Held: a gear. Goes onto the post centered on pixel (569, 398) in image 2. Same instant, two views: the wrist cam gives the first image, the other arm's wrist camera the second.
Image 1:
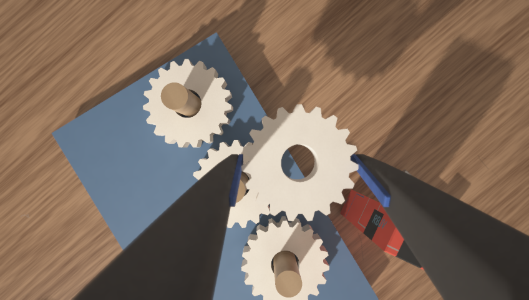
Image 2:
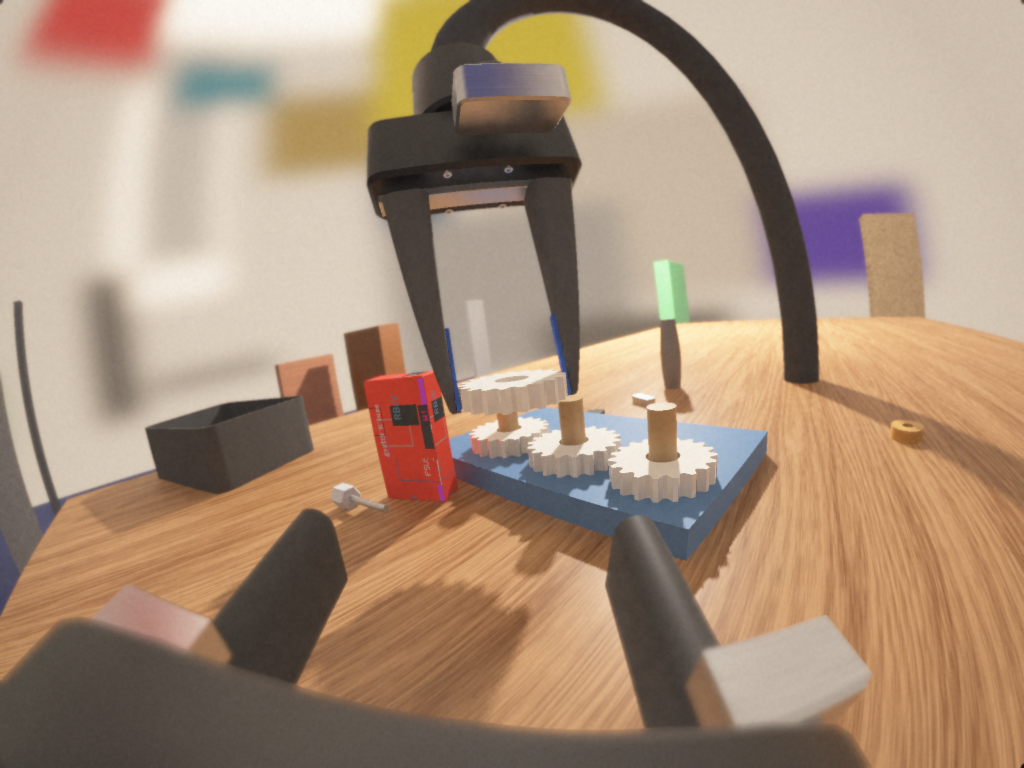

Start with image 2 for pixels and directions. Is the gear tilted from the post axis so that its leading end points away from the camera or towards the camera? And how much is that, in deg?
0°
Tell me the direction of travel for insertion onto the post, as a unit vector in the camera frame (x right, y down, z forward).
[0.13, 0.98, 0.16]
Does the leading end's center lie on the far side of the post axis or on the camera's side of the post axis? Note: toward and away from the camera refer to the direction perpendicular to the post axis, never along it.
Camera's side
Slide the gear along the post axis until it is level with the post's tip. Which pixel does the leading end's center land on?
(516, 414)
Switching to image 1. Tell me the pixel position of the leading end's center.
(297, 161)
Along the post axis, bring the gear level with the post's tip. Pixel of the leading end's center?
(295, 161)
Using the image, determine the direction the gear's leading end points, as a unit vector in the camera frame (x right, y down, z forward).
[0.00, 0.00, 1.00]
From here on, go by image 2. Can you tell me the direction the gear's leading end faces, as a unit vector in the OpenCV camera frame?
[0.13, 0.98, 0.16]
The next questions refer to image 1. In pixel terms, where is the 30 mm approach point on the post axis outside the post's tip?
(223, 200)
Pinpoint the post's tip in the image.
(231, 190)
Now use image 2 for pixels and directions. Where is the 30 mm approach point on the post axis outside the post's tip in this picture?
(563, 343)
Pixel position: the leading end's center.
(514, 401)
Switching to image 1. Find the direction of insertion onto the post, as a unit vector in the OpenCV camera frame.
[0.00, 0.00, 1.00]
